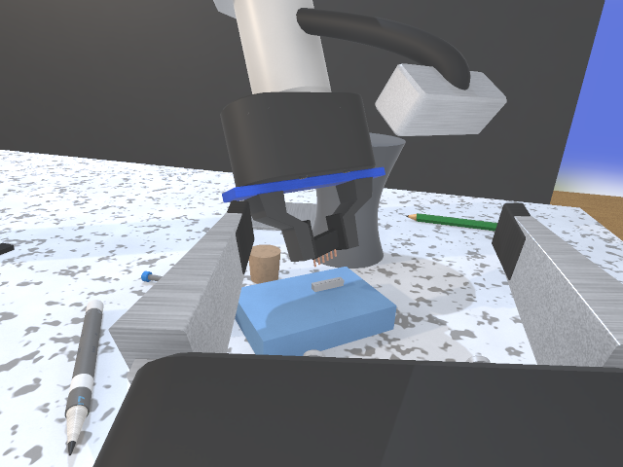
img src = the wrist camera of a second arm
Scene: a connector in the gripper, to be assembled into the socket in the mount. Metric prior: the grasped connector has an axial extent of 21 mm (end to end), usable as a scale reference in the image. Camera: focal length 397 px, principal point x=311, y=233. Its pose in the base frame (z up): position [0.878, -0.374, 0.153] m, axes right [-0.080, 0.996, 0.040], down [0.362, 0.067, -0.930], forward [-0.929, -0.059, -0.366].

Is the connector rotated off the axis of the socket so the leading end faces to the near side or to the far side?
far side
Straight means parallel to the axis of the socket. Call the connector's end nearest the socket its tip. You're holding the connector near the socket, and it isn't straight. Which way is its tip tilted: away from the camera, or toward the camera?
away
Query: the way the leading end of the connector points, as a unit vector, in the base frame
[-0.12, 0.17, -0.98]
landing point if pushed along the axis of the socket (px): x=324, y=280
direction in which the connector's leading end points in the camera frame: [0.14, 0.88, 0.46]
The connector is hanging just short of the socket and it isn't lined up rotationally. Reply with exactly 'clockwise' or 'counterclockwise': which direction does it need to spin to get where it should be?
clockwise
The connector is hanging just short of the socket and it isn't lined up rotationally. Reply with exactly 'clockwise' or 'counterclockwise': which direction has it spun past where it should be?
counterclockwise
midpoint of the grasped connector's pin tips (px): x=325, y=261
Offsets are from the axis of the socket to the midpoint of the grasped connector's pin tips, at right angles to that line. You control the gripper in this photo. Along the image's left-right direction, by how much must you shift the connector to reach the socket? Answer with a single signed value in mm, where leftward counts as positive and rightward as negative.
-2.4 mm
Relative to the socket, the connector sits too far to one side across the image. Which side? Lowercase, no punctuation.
left
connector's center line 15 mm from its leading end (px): x=322, y=242
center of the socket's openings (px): x=327, y=281
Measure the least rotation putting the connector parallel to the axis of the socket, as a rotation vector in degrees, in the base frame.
[-10, -7, 0]
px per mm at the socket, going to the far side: 0.7
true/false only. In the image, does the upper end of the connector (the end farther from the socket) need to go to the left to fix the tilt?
false
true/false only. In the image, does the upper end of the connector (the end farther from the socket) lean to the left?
true
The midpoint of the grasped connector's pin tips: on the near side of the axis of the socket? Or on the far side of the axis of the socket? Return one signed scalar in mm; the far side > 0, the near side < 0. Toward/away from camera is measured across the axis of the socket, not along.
1.6
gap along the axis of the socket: 14.5 mm
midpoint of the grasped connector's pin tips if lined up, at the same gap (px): x=329, y=262
